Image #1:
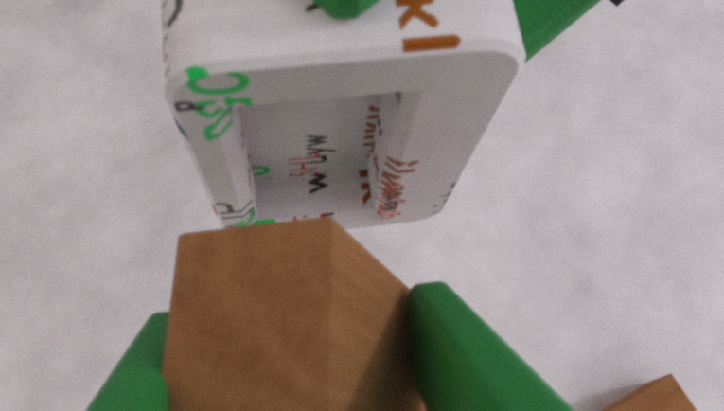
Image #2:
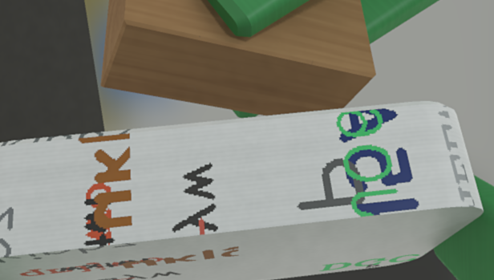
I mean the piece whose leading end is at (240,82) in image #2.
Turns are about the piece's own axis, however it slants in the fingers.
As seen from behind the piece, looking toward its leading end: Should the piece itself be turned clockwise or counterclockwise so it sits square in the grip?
Clockwise
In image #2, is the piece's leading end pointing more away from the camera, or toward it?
Toward
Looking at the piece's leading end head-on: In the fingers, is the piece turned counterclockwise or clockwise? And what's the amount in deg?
Clockwise, 23°
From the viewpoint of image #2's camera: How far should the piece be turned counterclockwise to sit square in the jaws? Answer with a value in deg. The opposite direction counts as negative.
23
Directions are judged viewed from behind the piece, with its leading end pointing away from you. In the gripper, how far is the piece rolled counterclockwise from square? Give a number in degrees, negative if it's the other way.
23
